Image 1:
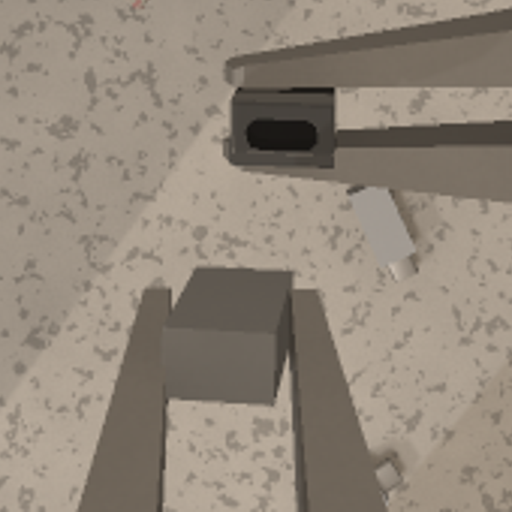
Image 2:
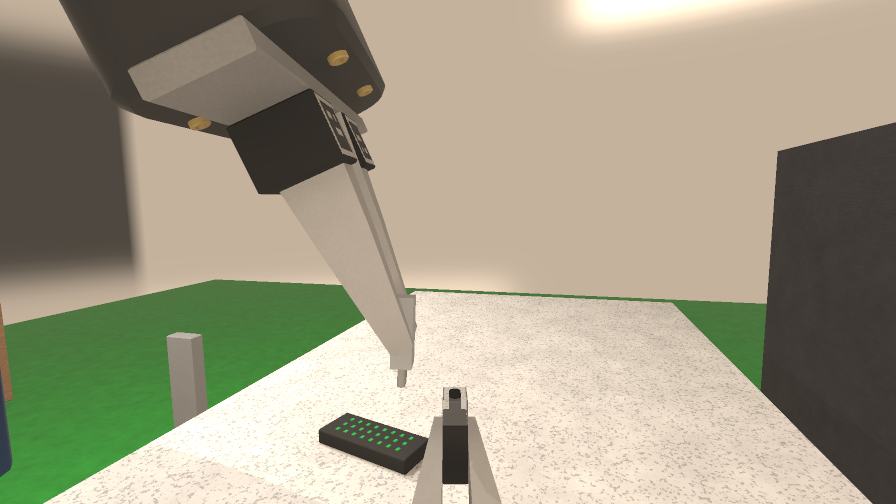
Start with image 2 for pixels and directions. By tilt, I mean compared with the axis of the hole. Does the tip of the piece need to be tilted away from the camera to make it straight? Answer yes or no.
yes
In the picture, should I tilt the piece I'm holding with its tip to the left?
No
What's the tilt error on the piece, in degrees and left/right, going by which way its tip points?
2° left
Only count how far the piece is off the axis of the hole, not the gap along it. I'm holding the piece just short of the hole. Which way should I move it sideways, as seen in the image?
Right.
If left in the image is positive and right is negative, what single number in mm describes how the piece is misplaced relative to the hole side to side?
+15.7 mm
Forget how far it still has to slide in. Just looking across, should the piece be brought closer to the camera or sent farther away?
closer
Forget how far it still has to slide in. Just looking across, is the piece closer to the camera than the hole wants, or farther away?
farther away
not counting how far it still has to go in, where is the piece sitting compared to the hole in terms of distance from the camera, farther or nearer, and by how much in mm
farther, 3.9 mm
